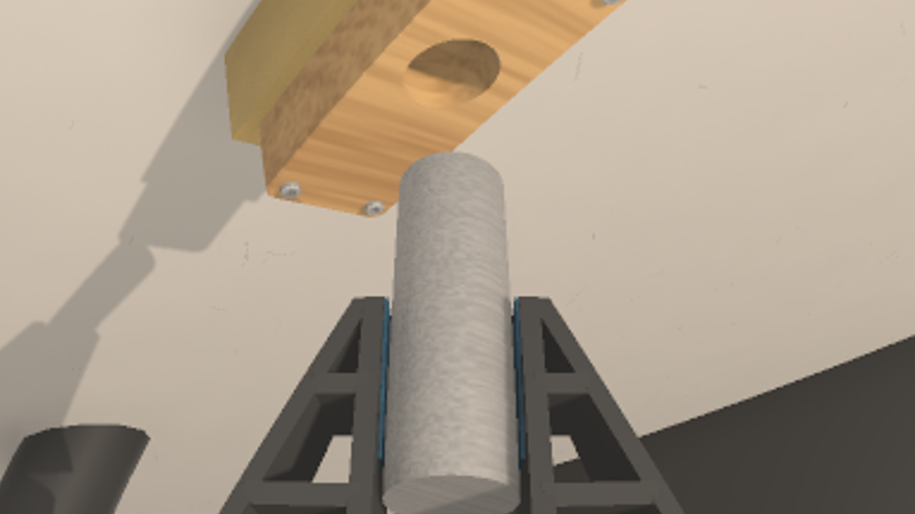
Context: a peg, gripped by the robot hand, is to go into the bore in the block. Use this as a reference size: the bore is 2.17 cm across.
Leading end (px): (451, 189)
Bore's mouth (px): (452, 74)
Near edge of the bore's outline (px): (442, 42)
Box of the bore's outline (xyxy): [402, 39, 500, 107]
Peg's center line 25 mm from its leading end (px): (451, 291)
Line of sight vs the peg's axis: 45 degrees
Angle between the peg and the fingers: 6 degrees
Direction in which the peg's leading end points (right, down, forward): [0.00, -0.84, 0.54]
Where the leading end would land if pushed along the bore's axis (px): (420, 83)
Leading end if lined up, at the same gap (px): (486, 180)

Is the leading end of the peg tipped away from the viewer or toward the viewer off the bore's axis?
Away

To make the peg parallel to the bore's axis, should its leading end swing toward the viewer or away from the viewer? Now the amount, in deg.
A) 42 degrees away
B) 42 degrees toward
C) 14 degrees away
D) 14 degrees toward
D

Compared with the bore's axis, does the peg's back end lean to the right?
No

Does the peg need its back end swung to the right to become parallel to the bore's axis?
Yes
